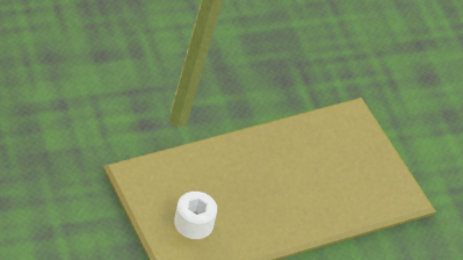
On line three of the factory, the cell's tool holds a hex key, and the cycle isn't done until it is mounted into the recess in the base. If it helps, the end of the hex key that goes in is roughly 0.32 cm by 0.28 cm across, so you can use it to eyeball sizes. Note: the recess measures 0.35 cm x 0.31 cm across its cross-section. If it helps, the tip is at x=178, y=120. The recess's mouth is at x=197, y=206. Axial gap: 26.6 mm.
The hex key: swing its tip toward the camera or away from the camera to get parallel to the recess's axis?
Toward

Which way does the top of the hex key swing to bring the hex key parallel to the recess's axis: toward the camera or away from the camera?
Away

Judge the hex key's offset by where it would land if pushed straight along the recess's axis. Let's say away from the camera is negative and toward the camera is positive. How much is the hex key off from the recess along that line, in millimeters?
+4.9 mm

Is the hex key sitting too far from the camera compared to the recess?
No

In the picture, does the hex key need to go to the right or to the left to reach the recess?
It needs to go to the right.

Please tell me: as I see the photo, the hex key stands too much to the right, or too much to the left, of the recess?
Too much to the left

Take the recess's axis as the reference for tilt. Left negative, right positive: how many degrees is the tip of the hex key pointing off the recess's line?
-3°

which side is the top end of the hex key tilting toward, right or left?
right

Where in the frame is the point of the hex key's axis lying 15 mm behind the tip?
x=194, y=62

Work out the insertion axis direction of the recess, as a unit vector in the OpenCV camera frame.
[-0.05, 0.67, 0.74]

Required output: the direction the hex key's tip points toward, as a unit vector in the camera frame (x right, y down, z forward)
[-0.09, 0.61, 0.78]

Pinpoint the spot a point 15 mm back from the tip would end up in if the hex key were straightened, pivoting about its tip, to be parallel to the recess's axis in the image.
x=190, y=56

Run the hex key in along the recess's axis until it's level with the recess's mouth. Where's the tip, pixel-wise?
x=158, y=221
